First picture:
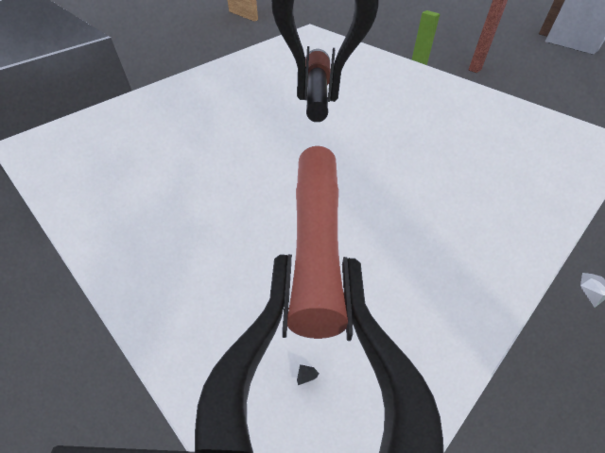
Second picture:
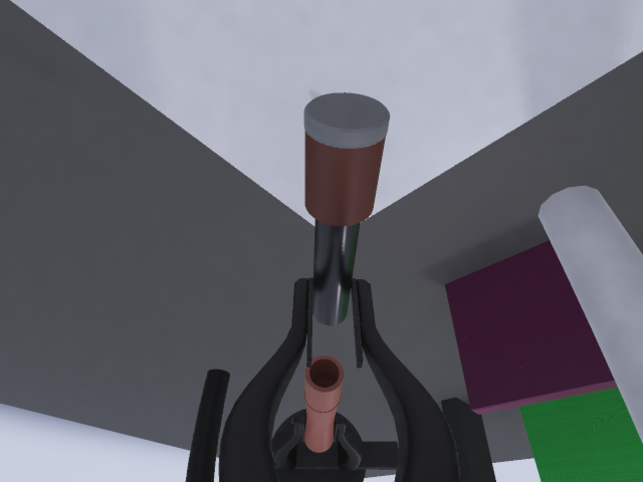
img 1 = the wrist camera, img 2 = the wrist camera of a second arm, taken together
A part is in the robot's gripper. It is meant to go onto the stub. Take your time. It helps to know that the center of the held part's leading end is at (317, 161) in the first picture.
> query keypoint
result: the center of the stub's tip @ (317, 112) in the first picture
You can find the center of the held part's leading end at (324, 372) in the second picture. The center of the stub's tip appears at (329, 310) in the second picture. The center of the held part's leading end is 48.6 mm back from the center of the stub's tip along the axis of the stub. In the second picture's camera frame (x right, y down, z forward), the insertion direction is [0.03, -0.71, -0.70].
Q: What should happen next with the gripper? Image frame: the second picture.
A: It's lined up and straight, so push it straight on.
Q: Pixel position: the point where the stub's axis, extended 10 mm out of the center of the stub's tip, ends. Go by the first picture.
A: (317, 121)
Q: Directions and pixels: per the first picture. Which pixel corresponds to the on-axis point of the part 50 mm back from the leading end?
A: (317, 240)
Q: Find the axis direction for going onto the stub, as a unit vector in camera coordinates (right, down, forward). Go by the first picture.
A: [0.03, -0.71, 0.70]
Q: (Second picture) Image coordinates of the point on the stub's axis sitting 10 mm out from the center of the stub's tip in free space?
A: (328, 325)
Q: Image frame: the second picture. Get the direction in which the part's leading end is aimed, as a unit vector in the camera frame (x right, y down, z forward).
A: [0.03, -0.71, -0.70]
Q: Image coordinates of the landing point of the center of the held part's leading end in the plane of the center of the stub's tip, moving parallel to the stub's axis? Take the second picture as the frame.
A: (329, 310)
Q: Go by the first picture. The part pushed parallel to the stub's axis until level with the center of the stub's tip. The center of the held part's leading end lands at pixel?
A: (317, 112)
